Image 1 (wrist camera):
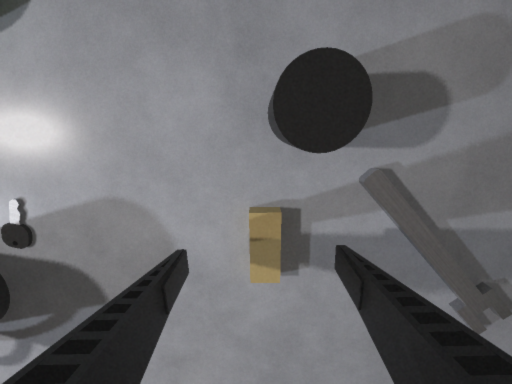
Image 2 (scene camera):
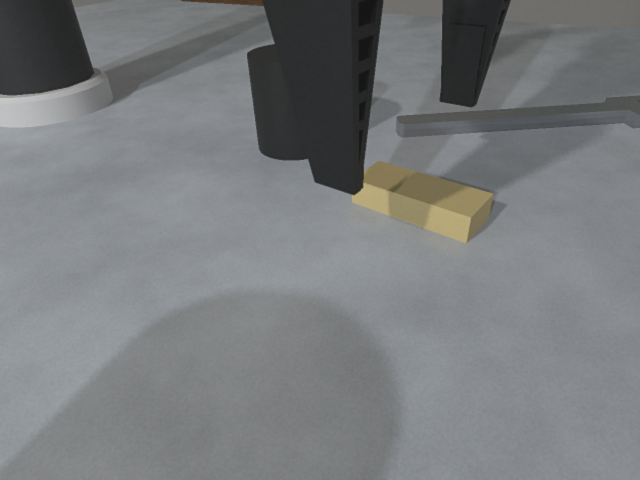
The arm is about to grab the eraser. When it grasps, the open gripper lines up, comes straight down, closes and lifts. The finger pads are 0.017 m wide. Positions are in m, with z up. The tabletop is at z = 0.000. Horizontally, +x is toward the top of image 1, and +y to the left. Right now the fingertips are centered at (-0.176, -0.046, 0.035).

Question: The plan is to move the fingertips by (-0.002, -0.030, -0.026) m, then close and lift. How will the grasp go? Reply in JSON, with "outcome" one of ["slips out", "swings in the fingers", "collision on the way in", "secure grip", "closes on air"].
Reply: {"outcome": "secure grip"}
